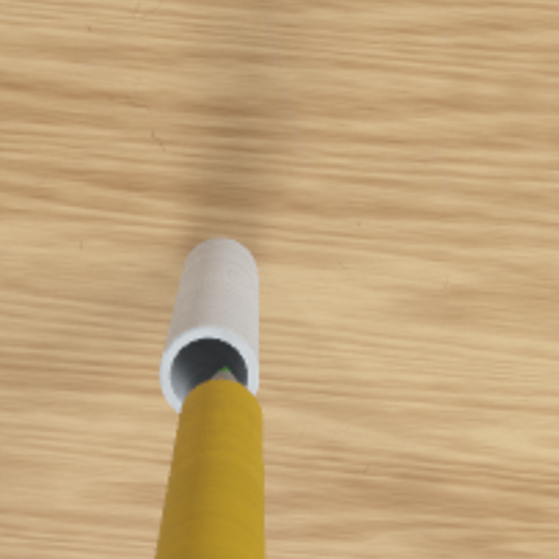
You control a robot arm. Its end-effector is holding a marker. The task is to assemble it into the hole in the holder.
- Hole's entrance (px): [209, 376]
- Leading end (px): [224, 371]
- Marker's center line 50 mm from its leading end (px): [216, 475]
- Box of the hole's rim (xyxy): [169, 337, 248, 414]
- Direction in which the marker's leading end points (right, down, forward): [-0.03, -0.43, 0.90]
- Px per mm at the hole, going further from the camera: 6.0
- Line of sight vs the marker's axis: 15 degrees
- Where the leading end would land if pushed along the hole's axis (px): [225, 365]
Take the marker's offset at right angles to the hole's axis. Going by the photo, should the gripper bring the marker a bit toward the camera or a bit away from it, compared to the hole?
A bit away from the camera, 2.2 mm.
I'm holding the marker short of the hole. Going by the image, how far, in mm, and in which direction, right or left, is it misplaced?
2.5 mm, right
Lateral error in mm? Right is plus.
2.5 mm
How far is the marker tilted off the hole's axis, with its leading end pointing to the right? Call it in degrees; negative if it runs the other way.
0
